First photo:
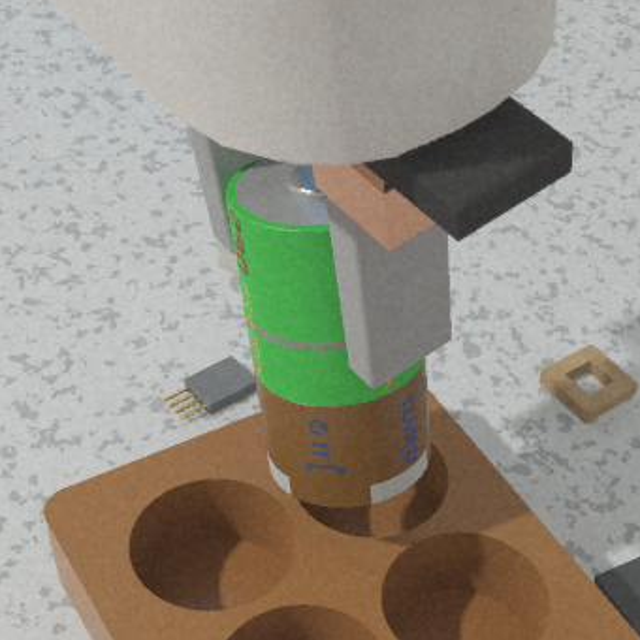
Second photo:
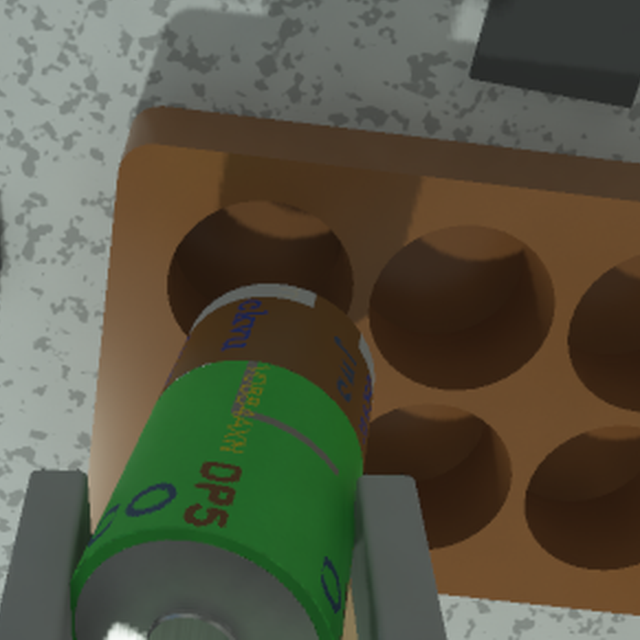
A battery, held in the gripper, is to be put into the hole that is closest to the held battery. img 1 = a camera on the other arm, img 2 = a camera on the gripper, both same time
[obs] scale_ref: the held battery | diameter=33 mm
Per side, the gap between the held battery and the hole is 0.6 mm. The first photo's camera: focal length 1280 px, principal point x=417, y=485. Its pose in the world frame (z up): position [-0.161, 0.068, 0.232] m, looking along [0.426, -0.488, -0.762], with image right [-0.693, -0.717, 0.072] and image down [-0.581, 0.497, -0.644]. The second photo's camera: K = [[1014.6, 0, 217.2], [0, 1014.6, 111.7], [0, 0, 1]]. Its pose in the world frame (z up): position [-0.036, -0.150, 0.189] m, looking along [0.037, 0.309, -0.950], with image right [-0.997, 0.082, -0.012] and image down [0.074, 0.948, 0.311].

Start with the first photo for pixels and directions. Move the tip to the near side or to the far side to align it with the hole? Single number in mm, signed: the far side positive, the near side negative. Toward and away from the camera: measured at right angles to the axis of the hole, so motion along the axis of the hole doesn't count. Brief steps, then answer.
The first photo: tip at x=350, y=455, hole at x=370, y=475
The second photo: tip at x=278, y=369, hole at x=260, y=286
Let g be the gap along the axis, d the offset away from the first photo's camera, and s the offset to the right in the first photo
s ≈ -4.4 mm
In the first photo it looks 3.7 mm out along the axis: 0.65 g + 0.76 d + 0.01 s = 3.7
In the second photo it looks 14.1 mm out along the axis: 0.47 g - 0.61 d - 0.64 s = 14.1
Solving: g = 14.4 mm, d = -7.4 mm
Final answer: 7.4
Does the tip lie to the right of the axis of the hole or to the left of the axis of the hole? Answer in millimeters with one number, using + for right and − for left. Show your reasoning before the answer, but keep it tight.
Tip at x=350, y=455, hole at x=370, y=475
Gap along the axis ≈ 14.5 mm
Pushed straight in, it lands at x=348, y=500
Its miss has a component of 20.6 px left
Scale that way ≈ 4.67 px/mm
Offset = 20.6 / 4.67 = 4.4 mm
Final answer: -4.4
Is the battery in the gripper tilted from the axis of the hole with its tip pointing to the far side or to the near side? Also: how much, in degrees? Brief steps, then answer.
Tip at x=350, y=455
50 mm back along its center line: x=326, y=238
If it were straight, that would be at x=359, y=265
The difference has a component of 29.4 px to the far side
At about 3.67 px/mm, that's 29.4 / 3.67 = 8.0 mm
Its back end leans asin(8.0 / 50) = 9° that way, so its tip points to the near side
Final answer: 9° to the near side
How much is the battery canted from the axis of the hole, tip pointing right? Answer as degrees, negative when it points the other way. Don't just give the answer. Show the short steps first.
Tip at x=350, y=455
50 mm back along its center line: x=326, y=238
If it were straight, that would be at x=359, y=265
The difference has a component of 34.6 px left
At about 5.68 px/mm, that's 34.6 / 5.68 = 6.1 mm
Its back end leans asin(6.1 / 50) = 7° that way, so its tip points right
Final answer: 7
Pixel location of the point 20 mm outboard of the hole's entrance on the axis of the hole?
x=374, y=411
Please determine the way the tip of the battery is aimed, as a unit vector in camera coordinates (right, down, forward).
[0.05, 0.76, 0.65]
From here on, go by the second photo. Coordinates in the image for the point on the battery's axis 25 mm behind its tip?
x=252, y=458
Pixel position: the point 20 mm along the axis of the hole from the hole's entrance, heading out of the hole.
x=263, y=344
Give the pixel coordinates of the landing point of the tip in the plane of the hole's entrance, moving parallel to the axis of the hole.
x=274, y=326
